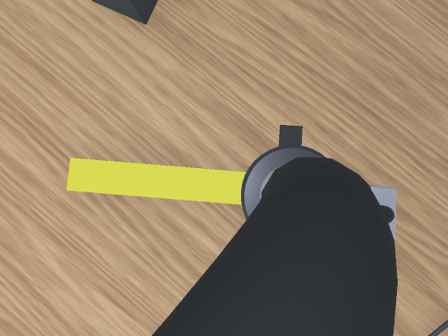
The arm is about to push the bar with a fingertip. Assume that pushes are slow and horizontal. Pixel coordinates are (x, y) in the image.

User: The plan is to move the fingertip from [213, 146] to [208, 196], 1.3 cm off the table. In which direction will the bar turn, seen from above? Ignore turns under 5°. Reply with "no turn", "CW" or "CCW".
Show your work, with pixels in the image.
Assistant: In the image, it goes mostly down.
The center of mass is at [166, 181].
The push's line passes right of the center of mass.
Pushing down, right of the center of mass, turns it clockwise.
Answer: CW
